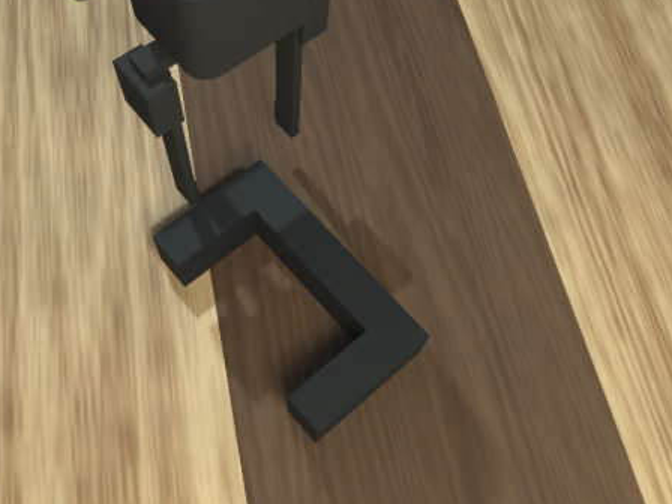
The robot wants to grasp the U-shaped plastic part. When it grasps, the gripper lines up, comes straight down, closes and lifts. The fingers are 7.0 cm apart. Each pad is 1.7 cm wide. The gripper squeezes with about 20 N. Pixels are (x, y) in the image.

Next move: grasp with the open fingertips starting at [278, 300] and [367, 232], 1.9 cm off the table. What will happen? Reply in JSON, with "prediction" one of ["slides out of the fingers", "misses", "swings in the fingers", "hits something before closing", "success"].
{"prediction": "success"}
